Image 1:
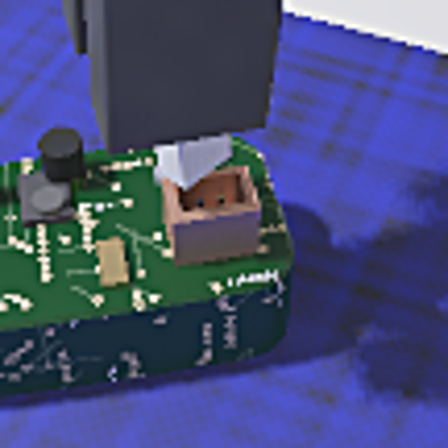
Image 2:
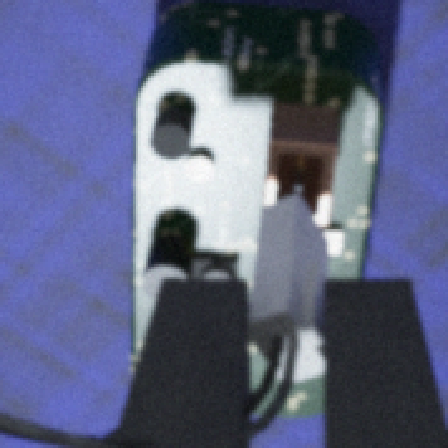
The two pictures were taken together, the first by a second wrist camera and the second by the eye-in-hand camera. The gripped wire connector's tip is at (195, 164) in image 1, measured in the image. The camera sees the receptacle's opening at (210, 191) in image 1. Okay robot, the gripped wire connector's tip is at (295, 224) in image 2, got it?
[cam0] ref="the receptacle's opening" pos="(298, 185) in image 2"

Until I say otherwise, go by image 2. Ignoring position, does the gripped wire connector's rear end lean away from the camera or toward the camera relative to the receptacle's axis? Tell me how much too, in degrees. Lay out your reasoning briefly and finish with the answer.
If it were straight, the gripped wire connector would be seen about 36° from end-on
It's seen about 40° from end-on
Its rear end leans 40 - 36 = 4° away from the camera, so its tip points toward the camera
Answer: away, 4°
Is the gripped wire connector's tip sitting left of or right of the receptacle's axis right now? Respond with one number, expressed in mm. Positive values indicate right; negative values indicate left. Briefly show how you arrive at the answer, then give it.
Tip at (295, 224), receptacle at (298, 185)
Gap along the axis ≈ 5.9 mm
Pushed straight in, it lands at (297, 197)
Its miss has a component of 1.3 px left
Scale that way ≈ 7.78 px/mm
Offset = 1.3 / 7.78 = 0.2 mm
Answer: -0.2
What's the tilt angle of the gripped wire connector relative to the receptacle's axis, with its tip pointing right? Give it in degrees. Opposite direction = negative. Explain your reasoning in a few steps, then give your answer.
Tip at (295, 224)
20 mm back along its center line: (286, 336)
If it were straight, that would be at (291, 327)
The difference has a component of 4.4 px left
At about 8.84 px/mm, that's 4.4 / 8.84 = 0.5 mm
Its rear end leans asin(0.5 / 20) = 1° that way, so its tip points right
Answer: 1
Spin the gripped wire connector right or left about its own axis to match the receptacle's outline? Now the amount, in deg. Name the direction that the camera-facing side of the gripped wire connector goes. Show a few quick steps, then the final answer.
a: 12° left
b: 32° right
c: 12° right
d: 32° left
Across its tip, its midline runs from (276, 231) to (315, 217)
Matched to the receptacle, that would run from (274, 222) to (317, 226)
So it's rolled about 32° left
Answer: b
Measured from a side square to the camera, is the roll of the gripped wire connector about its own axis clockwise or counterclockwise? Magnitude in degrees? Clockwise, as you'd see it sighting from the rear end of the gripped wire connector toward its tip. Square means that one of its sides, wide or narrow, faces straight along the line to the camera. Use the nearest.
counterclockwise, 32°
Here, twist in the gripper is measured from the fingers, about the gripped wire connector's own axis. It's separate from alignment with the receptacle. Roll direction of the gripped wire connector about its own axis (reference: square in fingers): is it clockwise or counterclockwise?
counterclockwise
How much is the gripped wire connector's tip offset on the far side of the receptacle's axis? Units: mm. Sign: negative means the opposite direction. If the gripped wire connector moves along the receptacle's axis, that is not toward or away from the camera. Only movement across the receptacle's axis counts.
1.9
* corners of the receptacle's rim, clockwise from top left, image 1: (173, 181), (238, 171), (248, 201), (181, 212)
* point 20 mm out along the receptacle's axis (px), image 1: (208, 83)
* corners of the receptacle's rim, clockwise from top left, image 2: (278, 152), (325, 156), (318, 217), (273, 213)
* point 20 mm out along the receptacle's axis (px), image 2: (294, 282)
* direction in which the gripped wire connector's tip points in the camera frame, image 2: [0.05, -0.56, 0.83]
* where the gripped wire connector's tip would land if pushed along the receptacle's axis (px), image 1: (196, 193)
